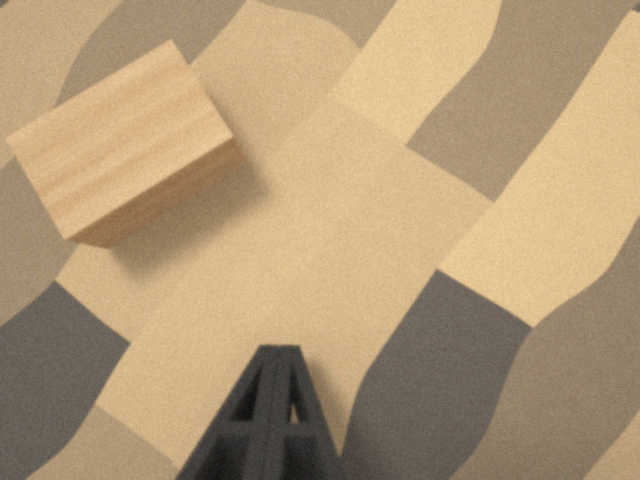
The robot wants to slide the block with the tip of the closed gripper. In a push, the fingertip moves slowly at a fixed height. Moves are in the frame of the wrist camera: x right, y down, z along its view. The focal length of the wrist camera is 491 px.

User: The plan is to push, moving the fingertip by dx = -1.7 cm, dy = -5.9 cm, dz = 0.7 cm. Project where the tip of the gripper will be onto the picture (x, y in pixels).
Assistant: [216, 125]

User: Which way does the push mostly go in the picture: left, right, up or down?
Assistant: up

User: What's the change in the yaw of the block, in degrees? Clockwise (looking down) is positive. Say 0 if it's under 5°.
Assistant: -31
